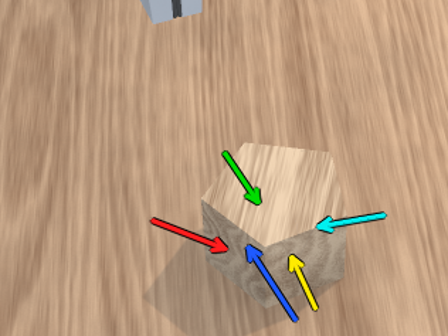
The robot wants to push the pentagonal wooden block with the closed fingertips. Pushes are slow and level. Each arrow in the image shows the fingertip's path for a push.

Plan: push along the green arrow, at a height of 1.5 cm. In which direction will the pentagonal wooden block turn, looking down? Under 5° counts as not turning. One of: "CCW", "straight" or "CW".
straight
